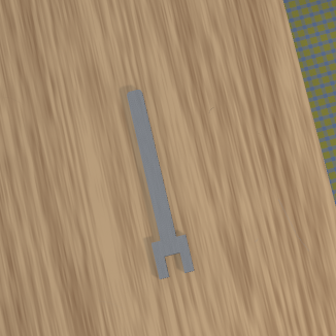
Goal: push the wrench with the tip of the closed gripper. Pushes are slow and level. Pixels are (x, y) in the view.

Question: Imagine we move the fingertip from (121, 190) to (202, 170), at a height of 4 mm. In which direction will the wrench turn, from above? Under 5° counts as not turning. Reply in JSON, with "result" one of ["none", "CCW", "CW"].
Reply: {"result": "CW"}
